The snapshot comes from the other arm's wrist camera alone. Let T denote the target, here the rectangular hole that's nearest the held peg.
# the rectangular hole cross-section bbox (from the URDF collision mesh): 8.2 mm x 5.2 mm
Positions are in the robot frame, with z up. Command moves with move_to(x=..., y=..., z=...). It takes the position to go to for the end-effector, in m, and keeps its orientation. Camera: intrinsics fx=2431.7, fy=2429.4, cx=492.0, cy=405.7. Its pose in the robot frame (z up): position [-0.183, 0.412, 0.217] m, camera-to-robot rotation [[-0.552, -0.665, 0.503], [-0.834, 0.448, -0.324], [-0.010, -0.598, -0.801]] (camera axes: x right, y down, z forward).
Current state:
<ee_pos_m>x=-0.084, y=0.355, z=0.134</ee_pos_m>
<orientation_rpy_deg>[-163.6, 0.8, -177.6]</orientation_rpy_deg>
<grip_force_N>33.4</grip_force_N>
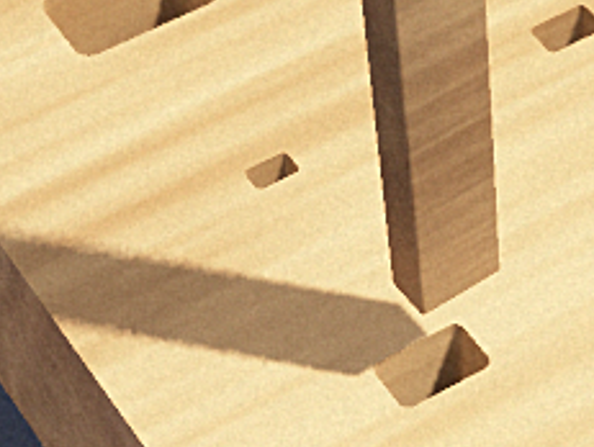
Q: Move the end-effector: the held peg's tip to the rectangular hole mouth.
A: move_to(x=-0.084, y=0.357, z=0.124)

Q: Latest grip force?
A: 33.4 N

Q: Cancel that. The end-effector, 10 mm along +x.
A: move_to(x=-0.074, y=0.355, z=0.134)
